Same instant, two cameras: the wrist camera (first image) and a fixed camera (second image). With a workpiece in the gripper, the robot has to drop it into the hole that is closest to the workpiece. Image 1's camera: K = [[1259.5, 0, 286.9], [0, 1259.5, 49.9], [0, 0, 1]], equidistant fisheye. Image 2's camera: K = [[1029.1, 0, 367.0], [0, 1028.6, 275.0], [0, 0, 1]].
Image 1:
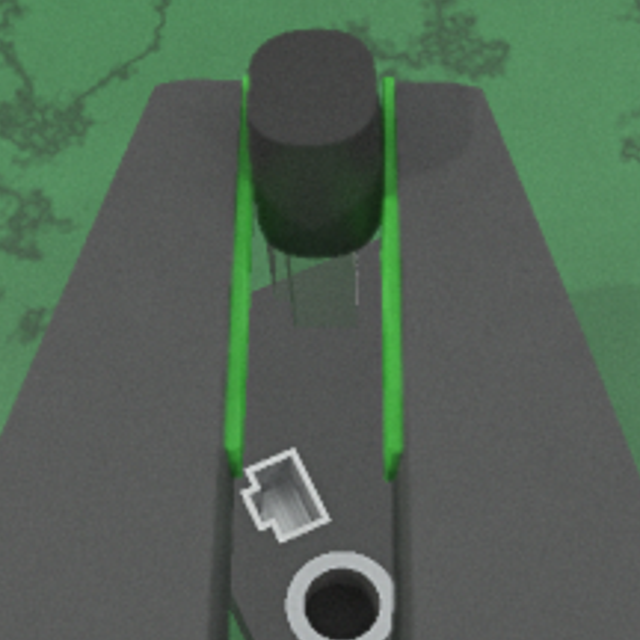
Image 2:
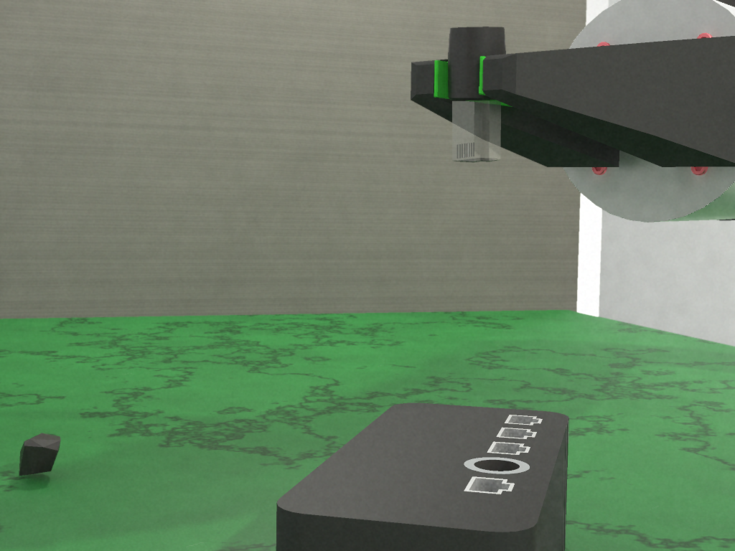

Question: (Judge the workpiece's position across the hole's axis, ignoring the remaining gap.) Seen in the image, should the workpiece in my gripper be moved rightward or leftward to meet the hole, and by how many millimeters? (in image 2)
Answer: Rightward, 4.4 mm
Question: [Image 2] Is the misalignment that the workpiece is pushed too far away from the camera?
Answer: Yes
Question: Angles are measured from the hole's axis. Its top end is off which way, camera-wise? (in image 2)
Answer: Toward the camera.
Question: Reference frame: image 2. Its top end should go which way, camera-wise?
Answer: Away from the camera.
